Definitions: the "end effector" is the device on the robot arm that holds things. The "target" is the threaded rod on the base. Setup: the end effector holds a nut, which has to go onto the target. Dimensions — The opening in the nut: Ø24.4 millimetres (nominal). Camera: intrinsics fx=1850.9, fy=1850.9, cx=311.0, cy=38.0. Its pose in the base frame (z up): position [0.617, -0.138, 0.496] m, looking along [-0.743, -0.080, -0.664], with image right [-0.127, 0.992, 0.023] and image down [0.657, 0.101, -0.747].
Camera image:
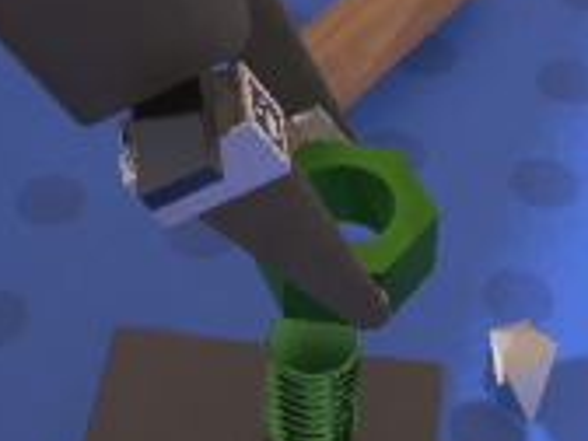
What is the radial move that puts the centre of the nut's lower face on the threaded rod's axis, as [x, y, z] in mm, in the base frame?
[4.3, -5.7, 0.0]

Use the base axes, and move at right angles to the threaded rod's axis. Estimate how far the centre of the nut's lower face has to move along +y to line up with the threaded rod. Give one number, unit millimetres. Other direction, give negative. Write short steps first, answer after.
Move right ≈ -6.0 mm, along [-0.09, 1.00, 0.00]
Move to the far side ≈ -3.8 mm, along [-1.00, -0.09, 0.00]
y: -6.0 × 1.0 + -3.8 × -0.09 = -5.7 mm
=> -5.7

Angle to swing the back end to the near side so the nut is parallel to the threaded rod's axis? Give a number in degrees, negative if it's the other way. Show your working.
Leading end at (341,260)
20 mm back along its center line: (343,205)
If it were straight, that would be at (344,203)
The difference has a component of 2.2 px to the near side
At about 3.16 px/mm, that's 2.2 / 3.16 = 0.7 mm
Its back end leans asin(0.7 / 20) = 2° that way, so its leading end points to the far side
=> -2

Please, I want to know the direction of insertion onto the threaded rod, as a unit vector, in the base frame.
[0.00, 0.00, -1.00]

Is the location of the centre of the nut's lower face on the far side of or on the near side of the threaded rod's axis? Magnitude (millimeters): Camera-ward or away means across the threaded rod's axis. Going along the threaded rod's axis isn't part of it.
3.8 mm to the far side

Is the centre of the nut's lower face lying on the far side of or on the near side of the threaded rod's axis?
far side

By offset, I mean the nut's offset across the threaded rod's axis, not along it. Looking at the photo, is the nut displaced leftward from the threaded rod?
No

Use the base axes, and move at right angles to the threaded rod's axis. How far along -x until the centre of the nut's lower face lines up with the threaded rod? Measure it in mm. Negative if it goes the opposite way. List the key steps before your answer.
Move right ≈ -6.0 mm, along [-0.09, 1.00, 0.00]
Move to the far side ≈ -3.8 mm, along [-1.00, -0.09, 0.00]
x: -6.0 × -0.09 + -3.8 × -1.0 = 4.3 mm
=> -4.3

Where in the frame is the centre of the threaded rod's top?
(313,339)

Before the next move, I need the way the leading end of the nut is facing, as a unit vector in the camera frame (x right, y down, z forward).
[-0.01, 0.72, 0.69]

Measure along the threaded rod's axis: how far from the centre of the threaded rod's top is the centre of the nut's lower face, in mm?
25.2 mm

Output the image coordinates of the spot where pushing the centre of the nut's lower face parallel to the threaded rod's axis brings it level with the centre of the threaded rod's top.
(338,328)
